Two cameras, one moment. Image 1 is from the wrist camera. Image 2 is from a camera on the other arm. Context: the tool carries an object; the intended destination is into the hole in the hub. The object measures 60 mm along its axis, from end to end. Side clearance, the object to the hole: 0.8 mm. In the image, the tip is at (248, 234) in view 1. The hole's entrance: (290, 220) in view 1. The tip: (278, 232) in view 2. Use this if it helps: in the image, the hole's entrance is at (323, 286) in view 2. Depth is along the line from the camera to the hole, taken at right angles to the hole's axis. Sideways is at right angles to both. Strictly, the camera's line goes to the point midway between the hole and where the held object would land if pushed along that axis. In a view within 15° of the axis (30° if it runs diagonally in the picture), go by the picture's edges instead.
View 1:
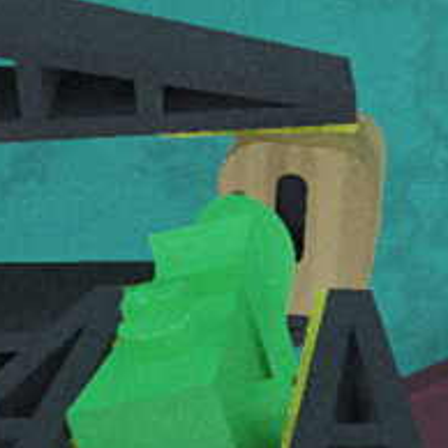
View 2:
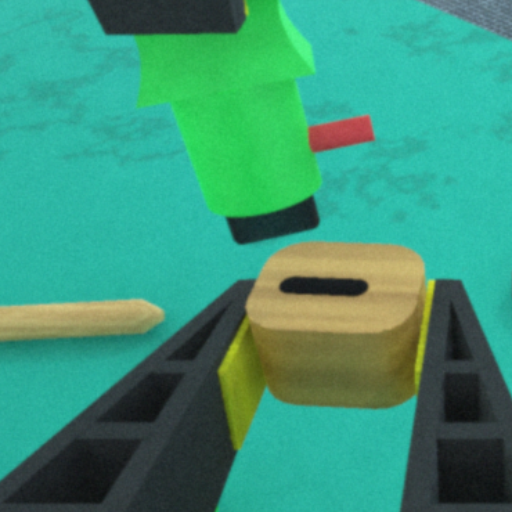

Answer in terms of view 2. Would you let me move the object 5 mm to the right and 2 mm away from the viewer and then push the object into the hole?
Not yet. Tilt the object's tail end 4 degrees to the right and 6 degrees toward the viewer, pivoting on its tip. Twist it 18 degrees clockwise, as seen from its tail end. Then make that move, and guide it straight in.
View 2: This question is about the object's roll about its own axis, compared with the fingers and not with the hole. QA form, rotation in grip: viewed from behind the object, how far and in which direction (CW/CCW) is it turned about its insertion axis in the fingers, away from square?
13° CCW
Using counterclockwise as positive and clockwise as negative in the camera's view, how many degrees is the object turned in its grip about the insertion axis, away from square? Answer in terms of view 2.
+13°
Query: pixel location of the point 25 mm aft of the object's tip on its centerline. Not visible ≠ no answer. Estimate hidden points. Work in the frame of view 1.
(225, 319)
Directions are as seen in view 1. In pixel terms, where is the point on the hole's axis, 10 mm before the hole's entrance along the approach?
(279, 254)
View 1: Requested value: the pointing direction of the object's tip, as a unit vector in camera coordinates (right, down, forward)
[-0.05, -0.38, 0.92]
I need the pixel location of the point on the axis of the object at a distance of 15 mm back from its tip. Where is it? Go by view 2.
(247, 134)
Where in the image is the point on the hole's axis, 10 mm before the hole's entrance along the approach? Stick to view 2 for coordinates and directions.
(313, 232)
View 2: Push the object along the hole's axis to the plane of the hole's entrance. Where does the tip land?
(293, 300)
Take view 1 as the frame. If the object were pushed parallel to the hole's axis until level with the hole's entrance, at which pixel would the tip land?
(264, 191)
